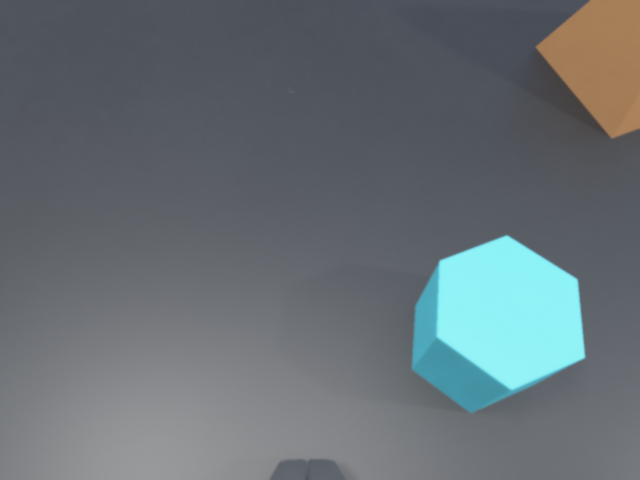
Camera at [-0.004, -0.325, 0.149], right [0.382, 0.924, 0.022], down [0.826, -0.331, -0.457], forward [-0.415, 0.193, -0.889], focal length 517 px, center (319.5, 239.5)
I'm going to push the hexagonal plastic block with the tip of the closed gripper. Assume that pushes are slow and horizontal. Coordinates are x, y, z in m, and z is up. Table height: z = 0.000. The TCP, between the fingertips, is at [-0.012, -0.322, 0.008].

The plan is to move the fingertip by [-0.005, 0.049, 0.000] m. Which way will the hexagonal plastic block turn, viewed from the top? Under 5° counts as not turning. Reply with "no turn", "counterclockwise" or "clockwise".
counterclockwise

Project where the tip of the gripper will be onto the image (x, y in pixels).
[467, 373]

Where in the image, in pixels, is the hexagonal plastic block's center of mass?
[488, 328]

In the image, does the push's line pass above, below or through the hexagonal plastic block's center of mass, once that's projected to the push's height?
Below it

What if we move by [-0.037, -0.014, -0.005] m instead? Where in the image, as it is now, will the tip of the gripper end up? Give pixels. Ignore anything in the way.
[211, 355]
